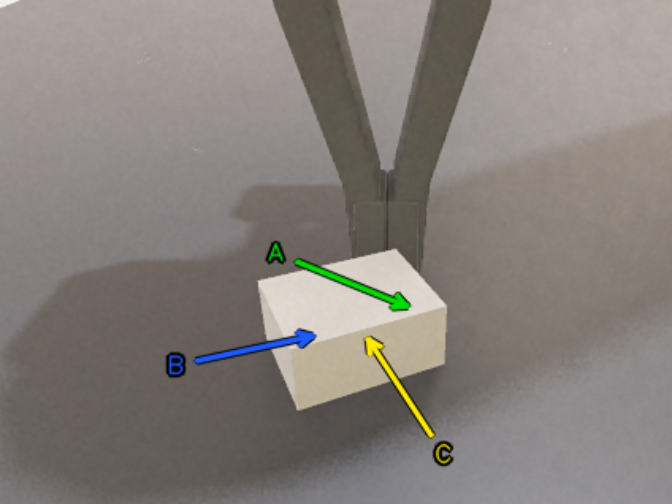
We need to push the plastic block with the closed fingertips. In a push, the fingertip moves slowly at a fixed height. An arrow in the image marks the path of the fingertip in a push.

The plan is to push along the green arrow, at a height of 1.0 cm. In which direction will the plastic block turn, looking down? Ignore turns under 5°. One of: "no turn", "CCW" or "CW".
CW
